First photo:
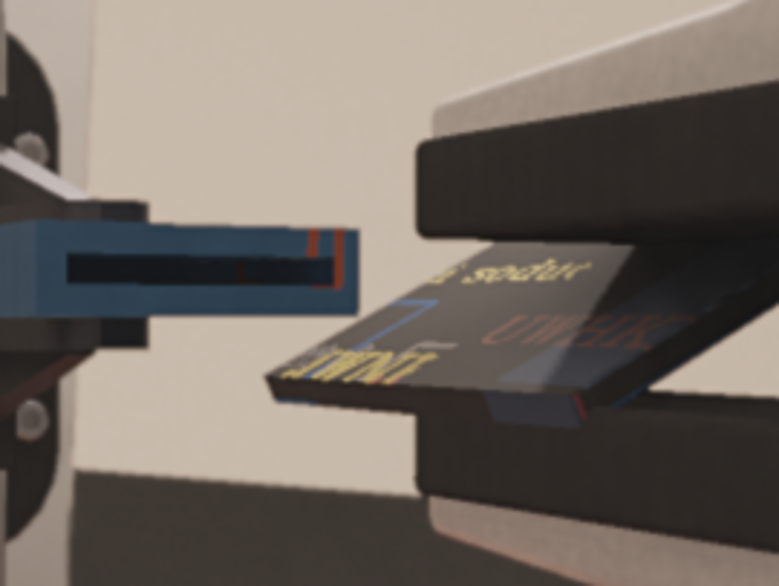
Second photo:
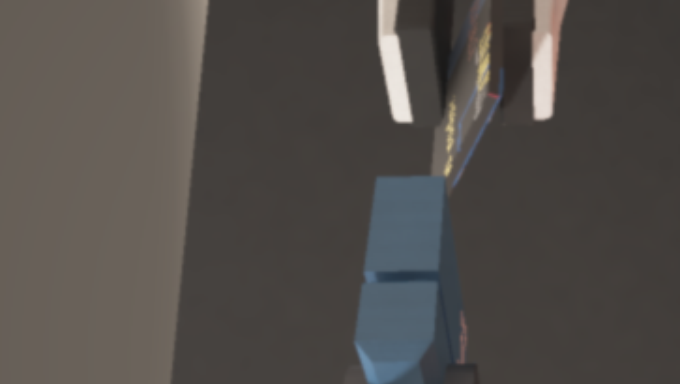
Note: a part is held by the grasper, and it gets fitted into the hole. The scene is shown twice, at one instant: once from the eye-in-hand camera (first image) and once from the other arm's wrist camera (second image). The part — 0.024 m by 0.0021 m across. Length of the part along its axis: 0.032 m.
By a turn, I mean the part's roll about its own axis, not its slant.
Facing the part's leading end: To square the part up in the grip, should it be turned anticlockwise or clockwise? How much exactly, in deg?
Anticlockwise, 26 degrees
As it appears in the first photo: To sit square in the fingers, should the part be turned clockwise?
Yes
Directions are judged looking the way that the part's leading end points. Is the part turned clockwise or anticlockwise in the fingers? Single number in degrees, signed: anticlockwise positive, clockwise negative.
26
